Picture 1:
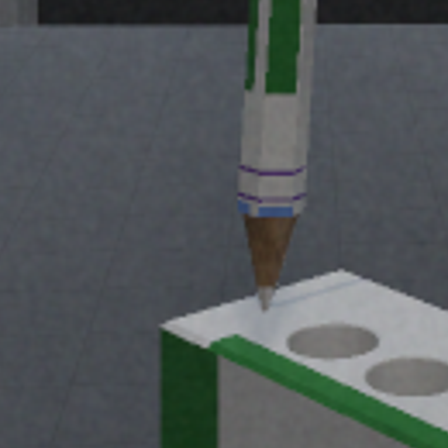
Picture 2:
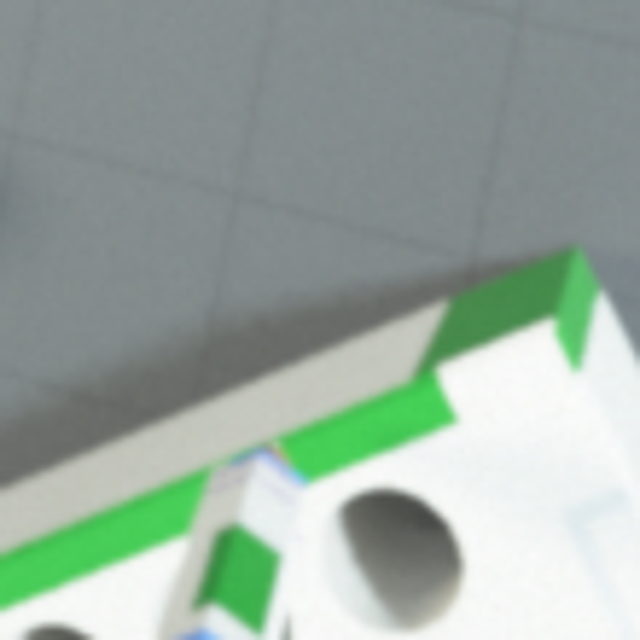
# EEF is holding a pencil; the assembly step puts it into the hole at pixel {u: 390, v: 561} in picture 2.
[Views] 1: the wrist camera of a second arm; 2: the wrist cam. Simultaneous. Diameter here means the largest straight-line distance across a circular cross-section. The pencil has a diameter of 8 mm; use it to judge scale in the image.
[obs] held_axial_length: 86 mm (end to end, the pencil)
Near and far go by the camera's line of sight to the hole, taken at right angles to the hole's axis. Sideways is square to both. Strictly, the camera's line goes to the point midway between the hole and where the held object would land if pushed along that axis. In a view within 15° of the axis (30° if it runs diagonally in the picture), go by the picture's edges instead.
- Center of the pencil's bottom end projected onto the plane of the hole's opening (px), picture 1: (264, 374)
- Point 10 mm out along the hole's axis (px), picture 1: (334, 264)
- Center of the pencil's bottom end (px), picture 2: (273, 447)
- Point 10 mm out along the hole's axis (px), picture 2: (373, 601)
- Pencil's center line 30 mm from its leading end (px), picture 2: (229, 597)
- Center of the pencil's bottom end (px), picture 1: (264, 310)
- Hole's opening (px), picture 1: (333, 340)
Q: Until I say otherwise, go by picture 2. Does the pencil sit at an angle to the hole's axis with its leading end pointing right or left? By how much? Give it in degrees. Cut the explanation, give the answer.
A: Left, 6°
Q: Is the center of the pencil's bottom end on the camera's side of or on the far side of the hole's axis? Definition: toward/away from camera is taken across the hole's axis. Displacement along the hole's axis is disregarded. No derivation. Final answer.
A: Camera's side
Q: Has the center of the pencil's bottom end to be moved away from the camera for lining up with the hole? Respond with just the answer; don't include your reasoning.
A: Yes
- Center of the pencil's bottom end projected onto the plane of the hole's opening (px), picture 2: (290, 422)
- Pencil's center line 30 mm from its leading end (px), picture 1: (279, 63)
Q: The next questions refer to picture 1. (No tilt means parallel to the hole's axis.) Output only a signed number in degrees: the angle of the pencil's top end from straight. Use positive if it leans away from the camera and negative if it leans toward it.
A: 5
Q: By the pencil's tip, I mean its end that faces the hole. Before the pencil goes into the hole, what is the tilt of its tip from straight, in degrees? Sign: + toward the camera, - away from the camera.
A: +5°
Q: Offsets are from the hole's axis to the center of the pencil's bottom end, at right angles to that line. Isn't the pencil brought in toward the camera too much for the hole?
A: Yes
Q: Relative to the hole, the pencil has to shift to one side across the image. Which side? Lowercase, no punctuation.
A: right
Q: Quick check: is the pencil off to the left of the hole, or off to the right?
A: It's off to the left.
